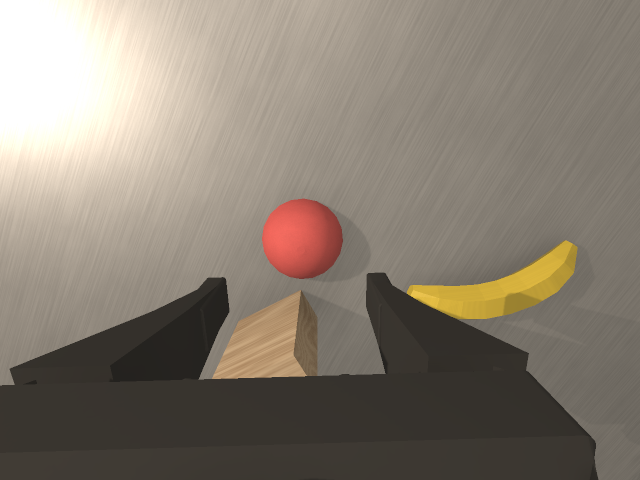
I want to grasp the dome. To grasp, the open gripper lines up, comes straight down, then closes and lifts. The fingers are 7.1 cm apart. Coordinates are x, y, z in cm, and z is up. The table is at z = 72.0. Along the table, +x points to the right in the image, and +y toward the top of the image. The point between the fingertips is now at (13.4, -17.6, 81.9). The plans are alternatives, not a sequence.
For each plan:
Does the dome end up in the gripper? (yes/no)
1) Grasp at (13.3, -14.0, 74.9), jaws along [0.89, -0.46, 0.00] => no
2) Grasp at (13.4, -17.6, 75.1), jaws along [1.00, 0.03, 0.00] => no
